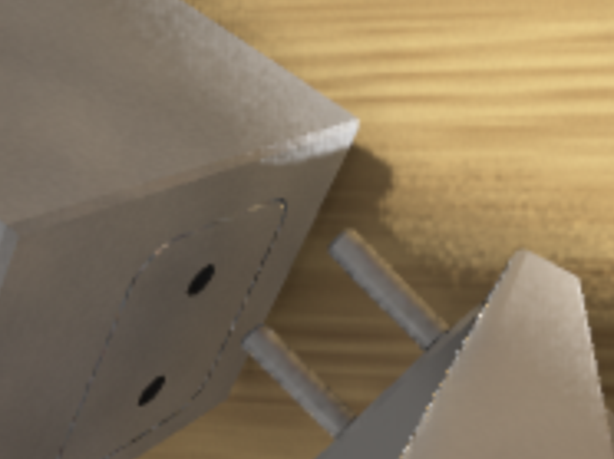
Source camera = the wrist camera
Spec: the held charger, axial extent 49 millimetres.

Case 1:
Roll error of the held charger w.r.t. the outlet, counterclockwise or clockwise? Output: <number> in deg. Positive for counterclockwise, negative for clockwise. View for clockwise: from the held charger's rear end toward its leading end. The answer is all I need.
-1
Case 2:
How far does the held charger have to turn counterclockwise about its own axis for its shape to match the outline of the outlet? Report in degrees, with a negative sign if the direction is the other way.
1
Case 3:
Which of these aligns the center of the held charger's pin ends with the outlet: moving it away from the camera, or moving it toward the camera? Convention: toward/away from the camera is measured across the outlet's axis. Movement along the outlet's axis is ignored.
Away
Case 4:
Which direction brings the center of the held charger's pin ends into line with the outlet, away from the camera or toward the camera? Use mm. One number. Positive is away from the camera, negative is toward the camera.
6.3
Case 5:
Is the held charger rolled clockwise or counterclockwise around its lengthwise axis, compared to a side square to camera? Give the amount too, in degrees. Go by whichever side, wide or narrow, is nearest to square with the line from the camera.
Counterclockwise, 33°
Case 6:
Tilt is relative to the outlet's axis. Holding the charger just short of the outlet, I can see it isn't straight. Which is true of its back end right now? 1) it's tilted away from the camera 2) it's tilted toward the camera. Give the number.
1
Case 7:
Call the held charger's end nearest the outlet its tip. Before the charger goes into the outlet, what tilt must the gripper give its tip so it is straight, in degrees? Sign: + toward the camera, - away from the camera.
-9°
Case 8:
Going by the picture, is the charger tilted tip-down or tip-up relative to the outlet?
tip-up
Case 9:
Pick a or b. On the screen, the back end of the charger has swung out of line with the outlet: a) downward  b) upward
a
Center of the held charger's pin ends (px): x=293, y=286
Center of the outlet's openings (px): x=175, y=337
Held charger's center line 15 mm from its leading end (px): x=376, y=370
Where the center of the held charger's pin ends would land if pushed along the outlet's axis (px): x=228, y=242
